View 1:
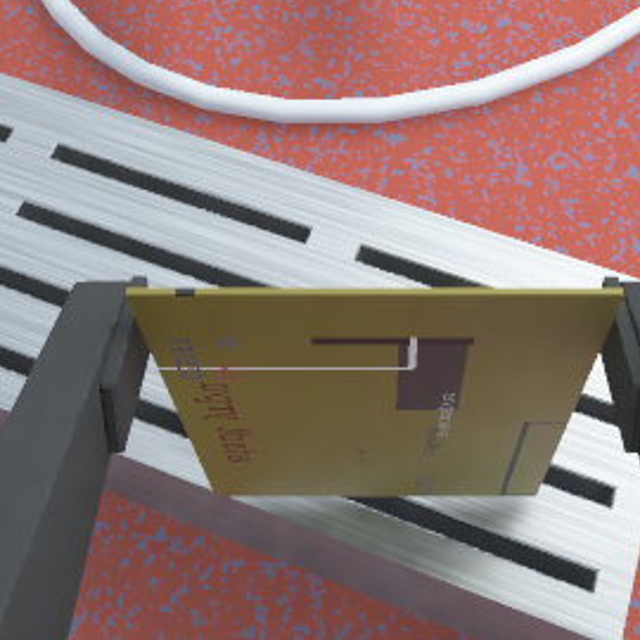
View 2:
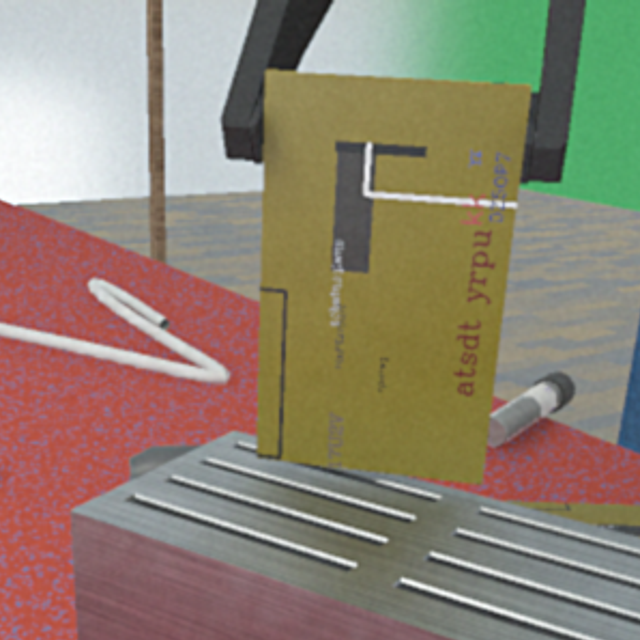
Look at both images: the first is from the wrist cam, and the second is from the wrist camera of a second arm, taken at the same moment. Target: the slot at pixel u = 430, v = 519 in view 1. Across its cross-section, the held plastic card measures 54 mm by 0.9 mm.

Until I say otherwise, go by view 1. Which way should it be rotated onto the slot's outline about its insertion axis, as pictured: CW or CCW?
CW
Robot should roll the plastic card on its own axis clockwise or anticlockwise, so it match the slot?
clockwise
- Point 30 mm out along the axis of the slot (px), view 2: [338, 349]
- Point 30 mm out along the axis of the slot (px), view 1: [437, 472]
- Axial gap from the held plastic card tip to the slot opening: 2.4 mm
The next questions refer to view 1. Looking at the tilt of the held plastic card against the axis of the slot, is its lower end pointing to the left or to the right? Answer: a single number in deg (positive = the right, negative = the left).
0
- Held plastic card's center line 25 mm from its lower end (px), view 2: [374, 369]
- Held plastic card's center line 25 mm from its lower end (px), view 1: [375, 451]
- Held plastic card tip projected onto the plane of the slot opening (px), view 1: [375, 497]
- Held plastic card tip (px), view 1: [375, 493]
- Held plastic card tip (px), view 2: [367, 471]
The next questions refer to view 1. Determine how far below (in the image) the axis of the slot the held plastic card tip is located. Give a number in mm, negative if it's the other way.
-3.5
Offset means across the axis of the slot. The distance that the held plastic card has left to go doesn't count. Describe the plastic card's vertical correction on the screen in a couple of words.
Move it down
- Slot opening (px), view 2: [331, 470]
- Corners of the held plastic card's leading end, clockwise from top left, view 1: [223, 490], [527, 490], [527, 496], [223, 496]
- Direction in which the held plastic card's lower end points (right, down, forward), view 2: [-0.04, 0.90, 0.42]
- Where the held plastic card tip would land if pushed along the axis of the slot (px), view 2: [366, 480]
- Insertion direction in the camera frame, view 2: [-0.05, 0.91, 0.42]
